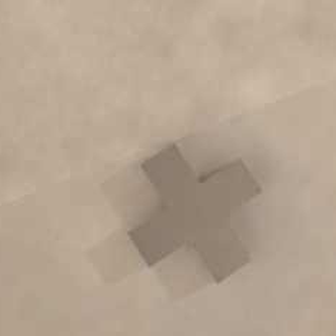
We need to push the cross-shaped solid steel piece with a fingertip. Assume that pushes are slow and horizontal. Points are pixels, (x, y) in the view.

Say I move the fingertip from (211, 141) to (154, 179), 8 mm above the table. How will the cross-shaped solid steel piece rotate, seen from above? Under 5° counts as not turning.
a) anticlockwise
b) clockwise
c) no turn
a
